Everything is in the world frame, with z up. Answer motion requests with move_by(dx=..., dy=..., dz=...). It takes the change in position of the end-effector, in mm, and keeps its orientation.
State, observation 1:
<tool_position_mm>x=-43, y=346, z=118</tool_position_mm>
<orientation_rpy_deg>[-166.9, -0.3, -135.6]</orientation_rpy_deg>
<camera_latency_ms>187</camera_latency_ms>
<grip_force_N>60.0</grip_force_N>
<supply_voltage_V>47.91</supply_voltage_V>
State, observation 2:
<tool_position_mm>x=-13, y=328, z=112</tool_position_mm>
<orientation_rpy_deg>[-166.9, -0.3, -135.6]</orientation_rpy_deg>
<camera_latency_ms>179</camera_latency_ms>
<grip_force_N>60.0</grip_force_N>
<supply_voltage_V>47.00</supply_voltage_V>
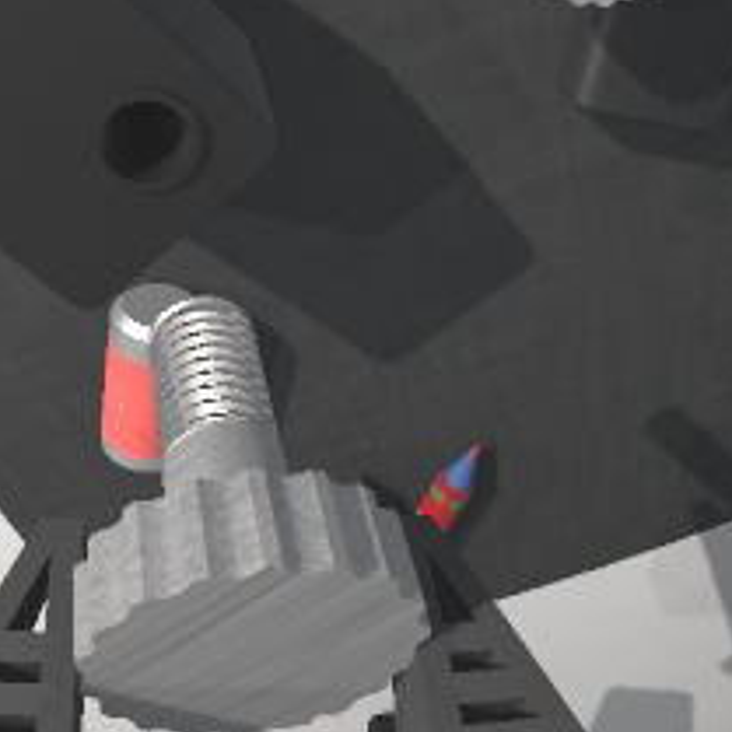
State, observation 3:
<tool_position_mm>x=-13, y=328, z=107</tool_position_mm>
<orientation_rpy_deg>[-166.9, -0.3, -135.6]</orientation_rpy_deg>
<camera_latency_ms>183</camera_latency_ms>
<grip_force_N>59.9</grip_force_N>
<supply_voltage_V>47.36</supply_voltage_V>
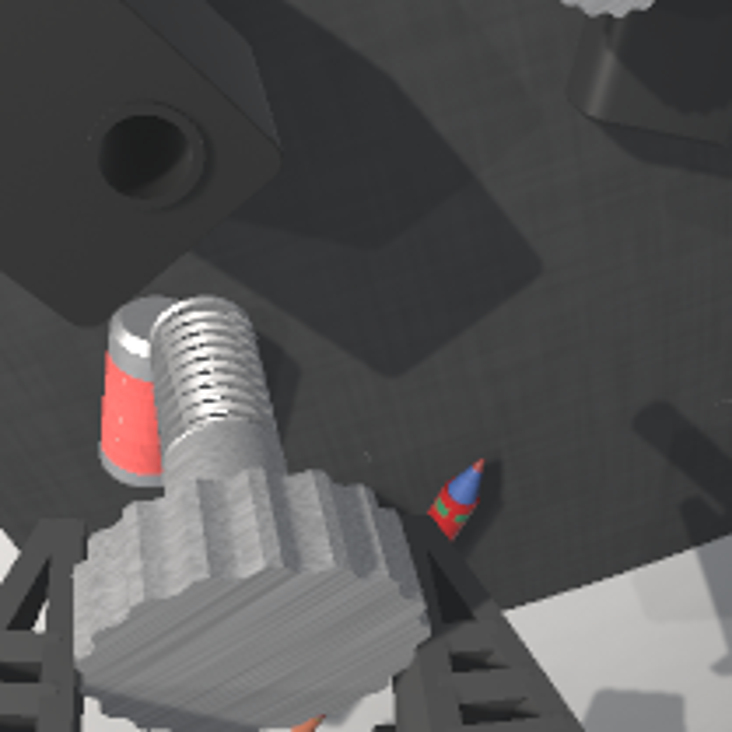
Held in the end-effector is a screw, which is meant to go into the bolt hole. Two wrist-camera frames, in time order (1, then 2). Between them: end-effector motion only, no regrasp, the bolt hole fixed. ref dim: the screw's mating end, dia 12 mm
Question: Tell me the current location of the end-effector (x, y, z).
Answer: x=-13, y=328, z=107

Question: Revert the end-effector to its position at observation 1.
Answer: move_by(dx=-30, dy=18, dz=11)
